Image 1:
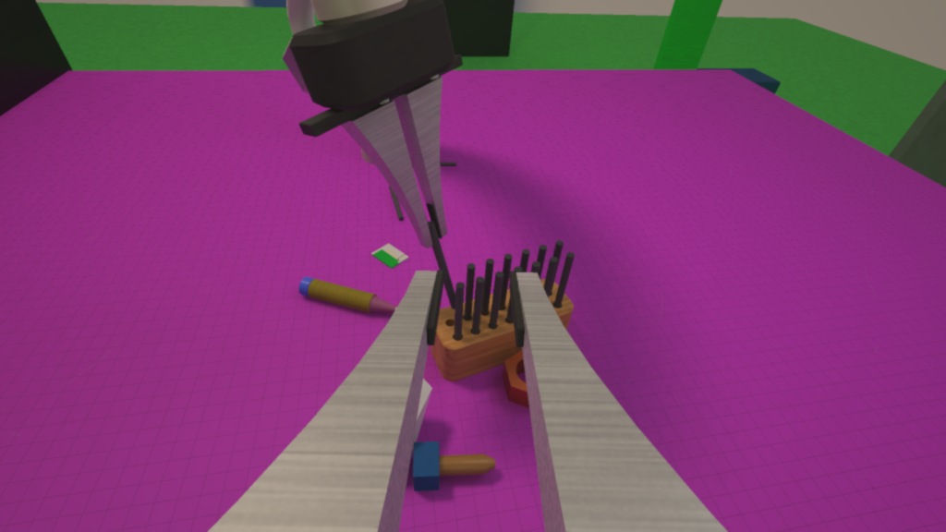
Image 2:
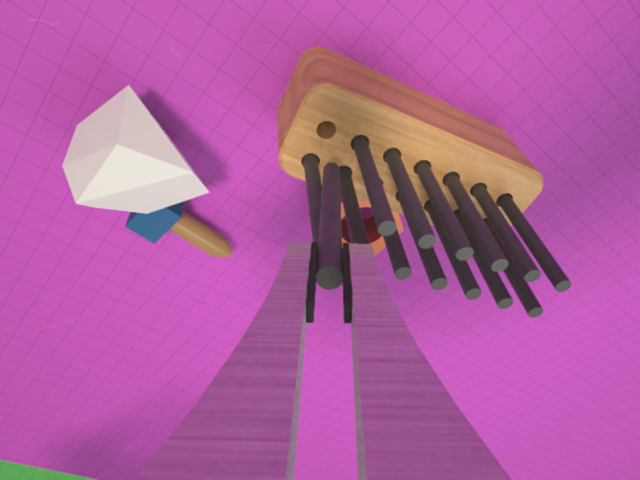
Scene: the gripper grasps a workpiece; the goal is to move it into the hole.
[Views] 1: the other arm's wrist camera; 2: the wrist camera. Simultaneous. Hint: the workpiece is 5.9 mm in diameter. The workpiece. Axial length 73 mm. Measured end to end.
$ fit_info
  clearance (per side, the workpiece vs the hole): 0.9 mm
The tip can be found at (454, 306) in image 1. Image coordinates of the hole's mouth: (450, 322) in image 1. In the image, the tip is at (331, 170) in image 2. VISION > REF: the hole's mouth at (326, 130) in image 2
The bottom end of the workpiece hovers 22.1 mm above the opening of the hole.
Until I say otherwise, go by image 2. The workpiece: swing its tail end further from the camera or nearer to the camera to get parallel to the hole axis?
further

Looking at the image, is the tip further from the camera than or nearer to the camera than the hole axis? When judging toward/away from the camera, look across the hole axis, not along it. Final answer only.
further

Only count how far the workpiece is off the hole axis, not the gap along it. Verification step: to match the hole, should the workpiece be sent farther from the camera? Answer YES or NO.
NO

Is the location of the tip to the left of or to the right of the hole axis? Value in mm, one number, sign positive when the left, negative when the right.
1.2

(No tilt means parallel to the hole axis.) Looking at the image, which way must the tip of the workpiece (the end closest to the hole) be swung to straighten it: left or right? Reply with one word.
left

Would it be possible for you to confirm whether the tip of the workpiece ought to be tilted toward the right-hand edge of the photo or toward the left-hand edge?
It ought to be tilted toward the left-hand edge.
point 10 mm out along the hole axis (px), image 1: (450, 314)
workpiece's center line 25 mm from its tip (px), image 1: (447, 280)
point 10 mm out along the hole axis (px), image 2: (329, 142)
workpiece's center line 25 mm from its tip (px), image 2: (331, 195)
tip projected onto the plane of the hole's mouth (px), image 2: (325, 140)
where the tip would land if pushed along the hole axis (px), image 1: (454, 326)

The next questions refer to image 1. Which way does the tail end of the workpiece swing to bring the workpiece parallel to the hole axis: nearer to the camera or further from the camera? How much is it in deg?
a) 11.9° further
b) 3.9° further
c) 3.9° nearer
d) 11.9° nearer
c
